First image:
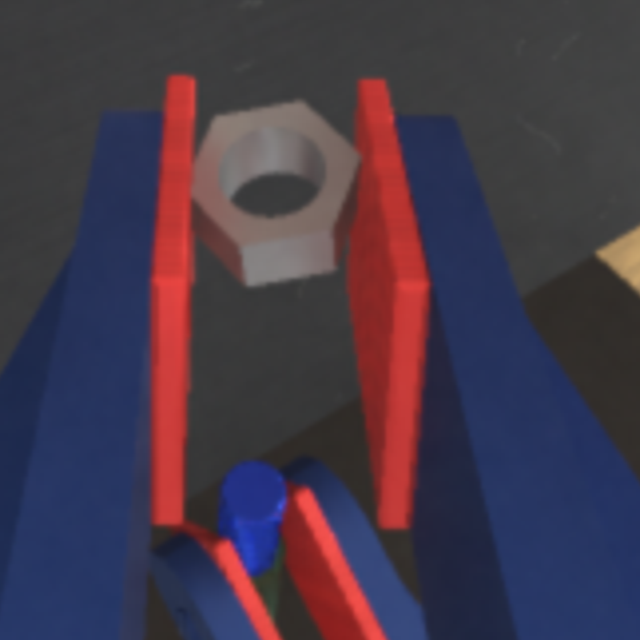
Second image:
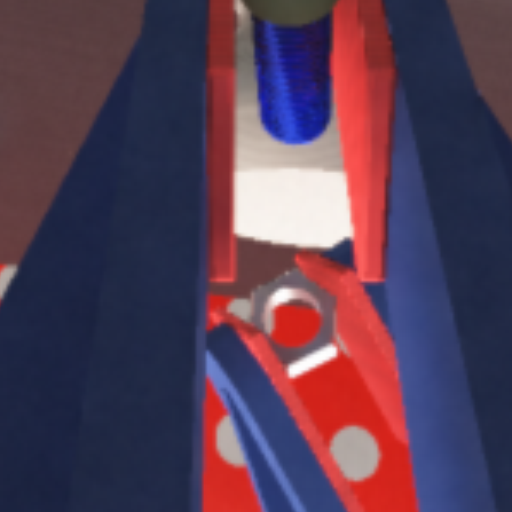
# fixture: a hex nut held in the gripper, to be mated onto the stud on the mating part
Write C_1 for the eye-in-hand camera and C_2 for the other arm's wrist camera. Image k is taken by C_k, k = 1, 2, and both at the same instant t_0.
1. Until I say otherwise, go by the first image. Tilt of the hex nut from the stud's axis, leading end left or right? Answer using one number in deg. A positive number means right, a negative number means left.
6

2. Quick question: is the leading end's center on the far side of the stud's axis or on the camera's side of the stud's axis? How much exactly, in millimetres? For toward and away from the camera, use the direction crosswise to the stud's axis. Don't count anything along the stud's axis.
Far side, 3.4 mm

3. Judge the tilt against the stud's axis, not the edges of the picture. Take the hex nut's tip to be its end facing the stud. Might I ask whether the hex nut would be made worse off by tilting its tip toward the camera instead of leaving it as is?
Yes

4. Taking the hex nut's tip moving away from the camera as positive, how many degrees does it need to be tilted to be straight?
5°
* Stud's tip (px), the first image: [253, 491]
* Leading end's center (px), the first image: [277, 215]
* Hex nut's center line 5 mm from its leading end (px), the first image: [273, 183]
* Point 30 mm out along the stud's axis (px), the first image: [261, 406]
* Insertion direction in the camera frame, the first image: [0.00, 0.49, 0.87]
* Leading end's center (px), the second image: [292, 317]
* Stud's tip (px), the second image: [295, 114]
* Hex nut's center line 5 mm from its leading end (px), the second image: [294, 324]
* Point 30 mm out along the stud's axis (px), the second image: [301, 228]
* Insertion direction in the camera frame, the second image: [-0.06, -0.58, -0.81]
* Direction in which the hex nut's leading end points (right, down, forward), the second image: [-0.09, -0.46, -0.88]
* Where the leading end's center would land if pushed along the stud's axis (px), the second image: [277, 92]
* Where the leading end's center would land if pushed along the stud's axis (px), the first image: [253, 463]

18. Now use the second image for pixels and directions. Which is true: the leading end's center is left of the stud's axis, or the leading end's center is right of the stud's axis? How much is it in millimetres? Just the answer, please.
Left, 1.9 mm

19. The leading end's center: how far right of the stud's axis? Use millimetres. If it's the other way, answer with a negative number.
-1.9
